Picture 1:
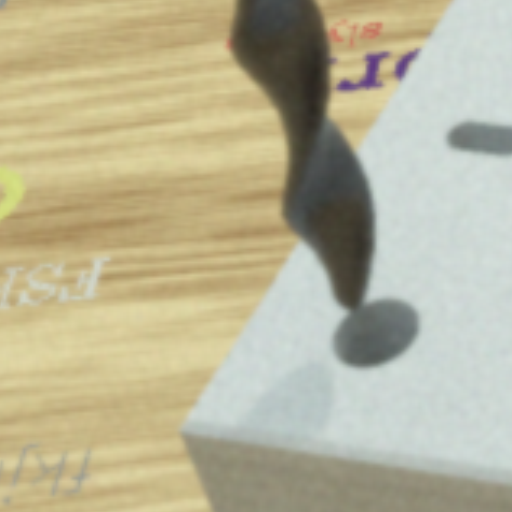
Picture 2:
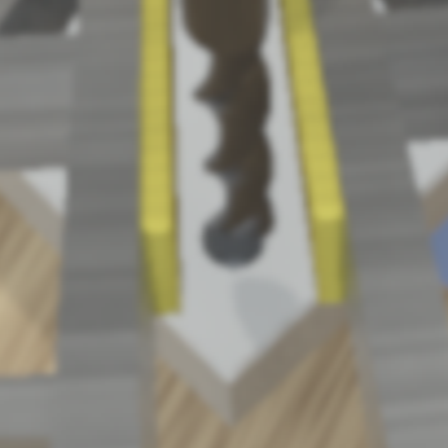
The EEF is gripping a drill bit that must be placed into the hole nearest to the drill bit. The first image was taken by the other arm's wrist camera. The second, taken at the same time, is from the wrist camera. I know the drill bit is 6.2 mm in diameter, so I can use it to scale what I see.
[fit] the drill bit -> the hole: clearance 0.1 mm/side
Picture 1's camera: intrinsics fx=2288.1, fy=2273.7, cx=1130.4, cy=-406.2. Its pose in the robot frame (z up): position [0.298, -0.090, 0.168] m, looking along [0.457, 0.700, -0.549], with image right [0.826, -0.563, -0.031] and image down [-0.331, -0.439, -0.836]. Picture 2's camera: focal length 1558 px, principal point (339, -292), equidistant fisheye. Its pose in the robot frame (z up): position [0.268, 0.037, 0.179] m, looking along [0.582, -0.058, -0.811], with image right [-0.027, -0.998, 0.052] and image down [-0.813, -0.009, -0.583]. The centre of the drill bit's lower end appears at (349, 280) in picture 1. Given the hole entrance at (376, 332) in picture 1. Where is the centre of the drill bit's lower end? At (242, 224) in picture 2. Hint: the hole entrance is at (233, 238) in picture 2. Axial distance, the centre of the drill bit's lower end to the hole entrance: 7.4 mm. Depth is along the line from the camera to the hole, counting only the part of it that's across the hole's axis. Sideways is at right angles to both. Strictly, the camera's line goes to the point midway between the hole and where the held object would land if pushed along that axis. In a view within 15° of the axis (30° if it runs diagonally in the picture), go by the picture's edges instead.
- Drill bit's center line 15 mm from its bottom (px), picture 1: (305, 131)
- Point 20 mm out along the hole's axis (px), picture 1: (316, 147)
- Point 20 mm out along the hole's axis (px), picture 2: (231, 174)
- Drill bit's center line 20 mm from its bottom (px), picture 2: (236, 149)
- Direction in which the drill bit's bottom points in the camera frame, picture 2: [-0.03, 0.60, 0.80]
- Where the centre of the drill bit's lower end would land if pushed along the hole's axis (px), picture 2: (243, 245)
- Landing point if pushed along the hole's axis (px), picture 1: (370, 345)
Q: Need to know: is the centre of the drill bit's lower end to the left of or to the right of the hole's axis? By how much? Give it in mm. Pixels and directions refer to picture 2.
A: Right, 0.9 mm
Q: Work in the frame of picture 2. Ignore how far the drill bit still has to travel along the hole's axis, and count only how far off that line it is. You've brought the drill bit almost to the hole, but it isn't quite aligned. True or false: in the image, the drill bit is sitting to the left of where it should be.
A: False
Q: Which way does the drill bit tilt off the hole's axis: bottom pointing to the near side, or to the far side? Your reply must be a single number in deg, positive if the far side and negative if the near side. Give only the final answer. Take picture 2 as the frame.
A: -1
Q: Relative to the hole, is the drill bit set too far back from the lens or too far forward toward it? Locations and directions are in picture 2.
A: Too far forward toward the lens, 0.7 mm.
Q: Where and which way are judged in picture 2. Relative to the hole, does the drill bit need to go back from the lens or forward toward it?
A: Back from the lens, 0.7 mm.
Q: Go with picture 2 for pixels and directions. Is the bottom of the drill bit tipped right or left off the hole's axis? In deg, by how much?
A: Right, 1°
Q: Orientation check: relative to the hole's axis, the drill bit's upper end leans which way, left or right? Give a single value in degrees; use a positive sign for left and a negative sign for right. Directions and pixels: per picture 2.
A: 1
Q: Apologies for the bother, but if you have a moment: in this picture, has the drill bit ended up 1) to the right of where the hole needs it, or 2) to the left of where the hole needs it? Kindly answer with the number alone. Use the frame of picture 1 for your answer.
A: 2
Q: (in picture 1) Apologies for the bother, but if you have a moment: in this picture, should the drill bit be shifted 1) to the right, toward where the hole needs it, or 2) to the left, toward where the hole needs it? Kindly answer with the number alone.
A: 1
